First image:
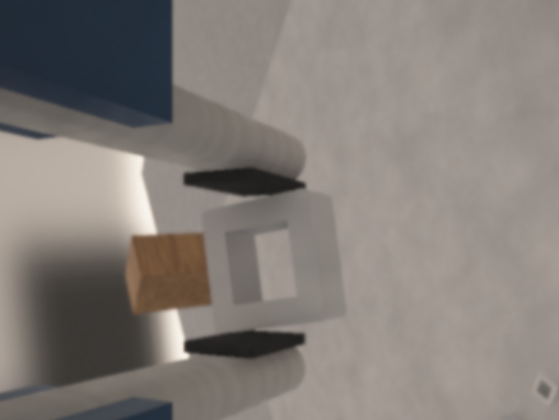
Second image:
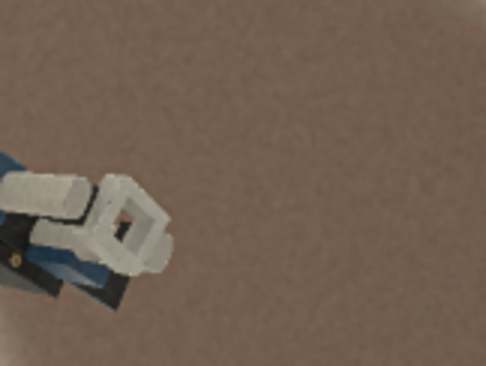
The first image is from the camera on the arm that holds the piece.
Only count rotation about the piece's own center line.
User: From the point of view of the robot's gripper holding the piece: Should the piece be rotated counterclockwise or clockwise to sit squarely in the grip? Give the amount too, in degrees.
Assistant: clockwise, 8.5°
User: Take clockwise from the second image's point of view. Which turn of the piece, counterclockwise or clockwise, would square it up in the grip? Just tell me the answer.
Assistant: counterclockwise
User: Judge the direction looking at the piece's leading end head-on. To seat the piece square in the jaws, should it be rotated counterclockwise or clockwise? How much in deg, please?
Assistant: counterclockwise, 8.5°
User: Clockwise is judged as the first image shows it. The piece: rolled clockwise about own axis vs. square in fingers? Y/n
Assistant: no
